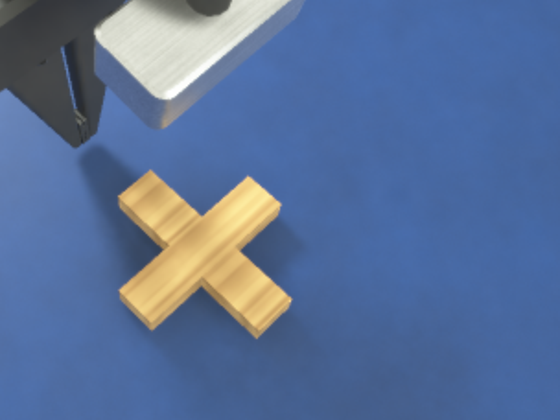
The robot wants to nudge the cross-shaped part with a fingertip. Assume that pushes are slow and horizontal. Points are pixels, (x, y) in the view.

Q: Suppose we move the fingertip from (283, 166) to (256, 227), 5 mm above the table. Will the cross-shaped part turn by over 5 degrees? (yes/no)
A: yes

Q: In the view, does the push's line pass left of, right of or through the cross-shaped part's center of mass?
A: Right of it

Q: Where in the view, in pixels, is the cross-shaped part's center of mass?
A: (201, 251)

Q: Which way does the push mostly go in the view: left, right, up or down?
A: down
